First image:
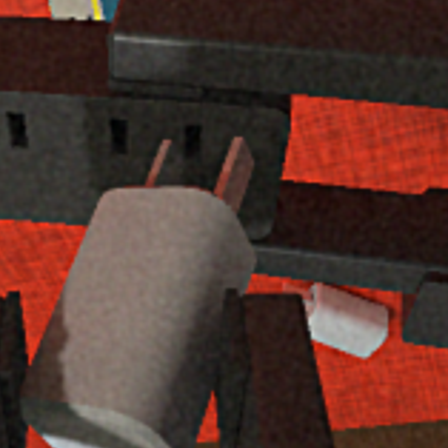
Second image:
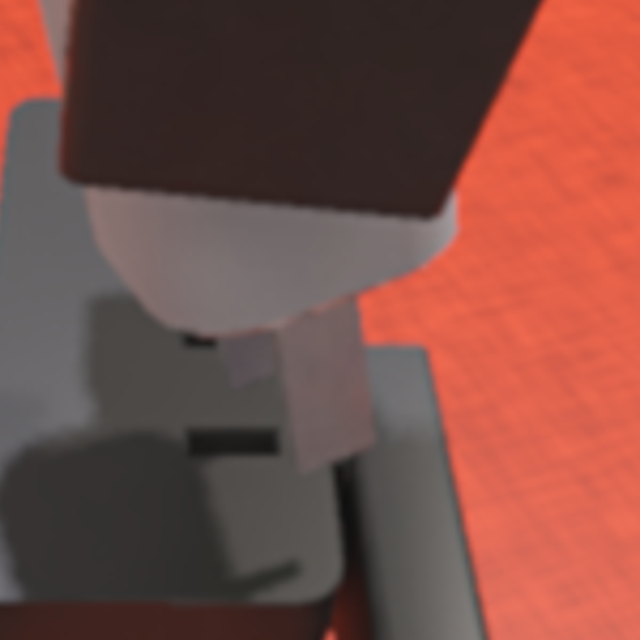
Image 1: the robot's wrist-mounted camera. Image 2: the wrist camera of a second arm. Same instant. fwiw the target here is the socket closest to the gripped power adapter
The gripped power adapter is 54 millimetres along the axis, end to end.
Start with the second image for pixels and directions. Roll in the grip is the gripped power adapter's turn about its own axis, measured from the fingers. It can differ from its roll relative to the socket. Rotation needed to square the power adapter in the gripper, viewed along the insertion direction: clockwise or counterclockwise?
Clockwise
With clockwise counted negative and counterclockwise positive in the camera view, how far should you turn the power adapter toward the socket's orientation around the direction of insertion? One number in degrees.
-22°
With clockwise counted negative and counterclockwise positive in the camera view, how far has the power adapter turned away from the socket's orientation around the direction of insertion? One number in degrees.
+22°
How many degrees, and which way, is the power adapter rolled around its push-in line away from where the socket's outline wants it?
22° counterclockwise.
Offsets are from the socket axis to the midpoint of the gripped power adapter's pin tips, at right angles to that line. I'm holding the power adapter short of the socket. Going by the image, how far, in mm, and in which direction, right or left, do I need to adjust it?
5.9 mm, left
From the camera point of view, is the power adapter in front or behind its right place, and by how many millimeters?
In front, 8.8 mm
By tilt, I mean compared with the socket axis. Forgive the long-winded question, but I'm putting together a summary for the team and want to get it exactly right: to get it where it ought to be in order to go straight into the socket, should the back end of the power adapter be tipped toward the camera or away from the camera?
Toward
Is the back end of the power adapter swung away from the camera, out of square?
Yes
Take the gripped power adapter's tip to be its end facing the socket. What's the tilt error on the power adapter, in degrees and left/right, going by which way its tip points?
13° right
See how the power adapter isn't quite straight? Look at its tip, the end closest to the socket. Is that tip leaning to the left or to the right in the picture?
Right
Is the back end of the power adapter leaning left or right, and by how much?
Left, 13°
